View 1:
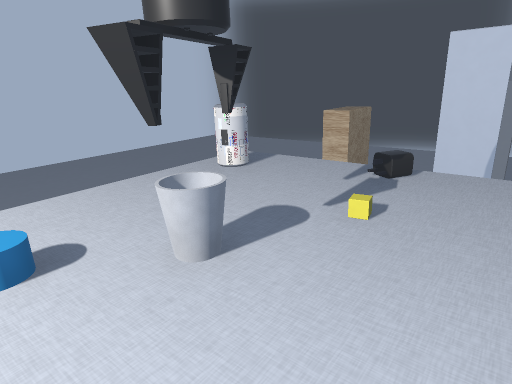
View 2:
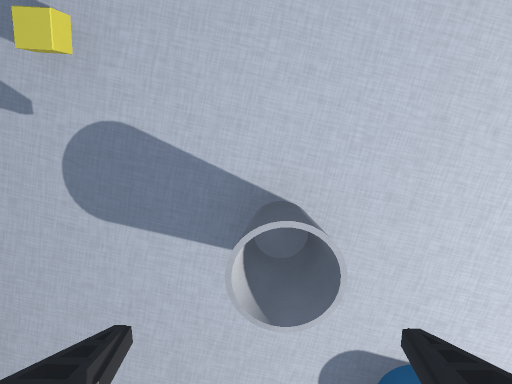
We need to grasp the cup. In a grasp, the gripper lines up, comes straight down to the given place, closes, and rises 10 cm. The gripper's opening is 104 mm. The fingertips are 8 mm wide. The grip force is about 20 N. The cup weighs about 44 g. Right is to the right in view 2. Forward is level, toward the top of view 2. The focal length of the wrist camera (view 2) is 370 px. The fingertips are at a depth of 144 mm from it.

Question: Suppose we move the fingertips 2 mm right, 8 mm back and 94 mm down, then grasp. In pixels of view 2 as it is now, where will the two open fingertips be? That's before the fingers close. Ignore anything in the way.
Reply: [187, 254] and [350, 255]

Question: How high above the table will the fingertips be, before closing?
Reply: 34 mm

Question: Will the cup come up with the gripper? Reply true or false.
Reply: true
